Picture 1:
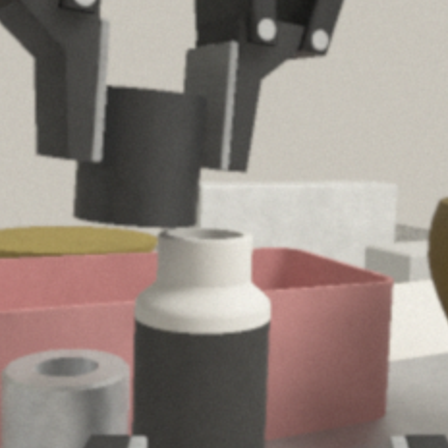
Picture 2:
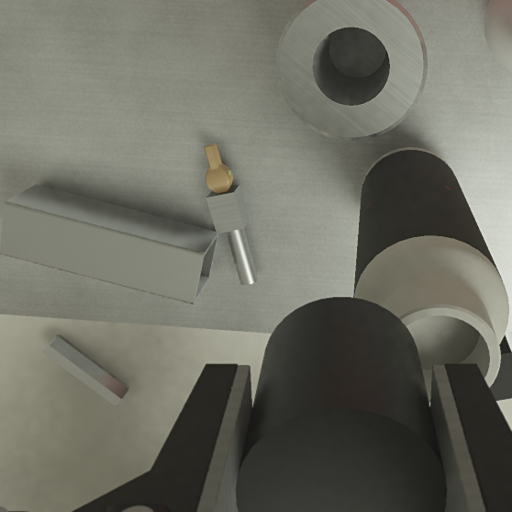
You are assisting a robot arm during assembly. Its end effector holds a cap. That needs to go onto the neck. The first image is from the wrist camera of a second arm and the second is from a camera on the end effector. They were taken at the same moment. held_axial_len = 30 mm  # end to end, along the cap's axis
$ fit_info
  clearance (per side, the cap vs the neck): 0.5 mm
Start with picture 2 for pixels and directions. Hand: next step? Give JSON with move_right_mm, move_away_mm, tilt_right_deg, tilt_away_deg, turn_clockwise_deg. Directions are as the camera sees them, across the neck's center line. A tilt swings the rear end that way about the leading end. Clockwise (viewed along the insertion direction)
{"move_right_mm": 17.9, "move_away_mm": 1.8, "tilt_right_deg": -3, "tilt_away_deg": 0, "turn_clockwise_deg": 0}
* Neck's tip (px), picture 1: x=205, y=233
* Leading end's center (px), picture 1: x=135, y=220
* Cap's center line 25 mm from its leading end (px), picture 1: x=143, y=112
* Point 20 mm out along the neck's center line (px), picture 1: x=207, y=151
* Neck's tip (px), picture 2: x=438, y=360
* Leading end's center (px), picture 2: x=341, y=365
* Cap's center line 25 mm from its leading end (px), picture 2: x=341, y=471
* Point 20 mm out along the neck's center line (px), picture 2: x=452, y=437
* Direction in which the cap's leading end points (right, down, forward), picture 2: [0.00, -0.29, 0.96]
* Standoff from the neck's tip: 3.7 mm
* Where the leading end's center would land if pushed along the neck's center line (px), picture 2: x=342, y=354
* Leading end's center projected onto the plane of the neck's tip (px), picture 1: x=135, y=236
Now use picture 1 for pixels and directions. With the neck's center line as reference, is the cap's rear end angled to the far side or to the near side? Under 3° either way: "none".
none
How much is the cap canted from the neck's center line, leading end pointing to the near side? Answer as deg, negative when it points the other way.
+1
